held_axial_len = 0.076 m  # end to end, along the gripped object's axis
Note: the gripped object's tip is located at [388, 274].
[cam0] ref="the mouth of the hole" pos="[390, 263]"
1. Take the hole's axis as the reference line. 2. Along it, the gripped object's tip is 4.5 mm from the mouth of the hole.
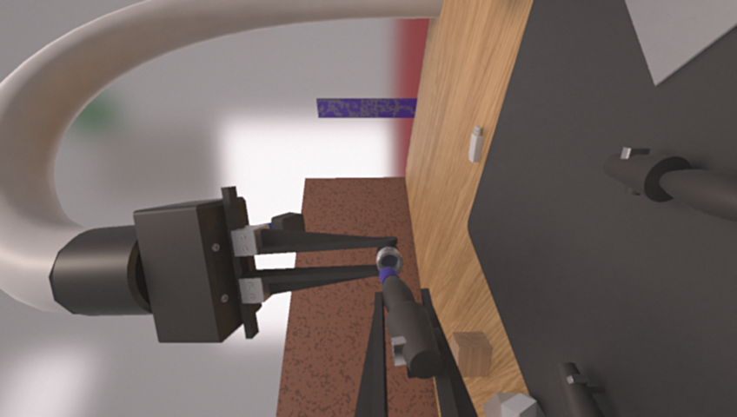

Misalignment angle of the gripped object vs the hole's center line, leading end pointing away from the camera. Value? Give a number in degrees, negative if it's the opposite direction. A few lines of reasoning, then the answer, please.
Leading end at [388, 274]
50 mm back along its center line: [408, 322]
If it were straight, that would be at [395, 314]
The difference has a component of 11.6 px away from the camera
At about 2.26 px/mm, that's 11.6 / 2.26 = 5.1 mm
Its rear end leans asin(5.1 / 50) = 6° that way, so its leading end points toward the camera
So: -6
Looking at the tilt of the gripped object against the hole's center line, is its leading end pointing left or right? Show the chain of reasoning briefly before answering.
Leading end at [388, 274]
50 mm back along its center line: [408, 322]
If it were straight, that would be at [395, 314]
The difference has a component of 10.9 px right
At about 2.38 px/mm, that's 10.9 / 2.38 = 4.6 mm
Its rear end leans asin(4.6 / 50) = 5° that way, so its leading end points left
So: Left
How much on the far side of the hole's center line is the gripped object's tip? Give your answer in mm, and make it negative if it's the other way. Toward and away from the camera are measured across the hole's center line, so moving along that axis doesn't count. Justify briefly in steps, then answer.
Leading end at [388, 274], hole at [390, 263]
Gap along the axis ≈ 4.5 mm
Pushed straight in, it lands at [387, 272]
Its miss has a component of 8.0 px away from the camera
Scale that way ≈ 1.65 px/mm
Offset = 8.0 / 1.65 = 4.8 mm
So: 4.8
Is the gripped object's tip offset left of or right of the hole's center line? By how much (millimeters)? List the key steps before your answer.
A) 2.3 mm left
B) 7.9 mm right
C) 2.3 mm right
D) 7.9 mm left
Leading end at [388, 274], hole at [390, 263]
Gap along the axis ≈ 4.5 mm
Pushed straight in, it lands at [387, 272]
Its miss has a component of 3.9 px left
Scale that way ≈ 1.71 px/mm
Offset = 3.9 / 1.71 = 2.3 mm
So: A
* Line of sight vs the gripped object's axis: 25 degrees
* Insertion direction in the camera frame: [0.00, -0.12, 0.99]
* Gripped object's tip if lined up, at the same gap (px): [390, 265]
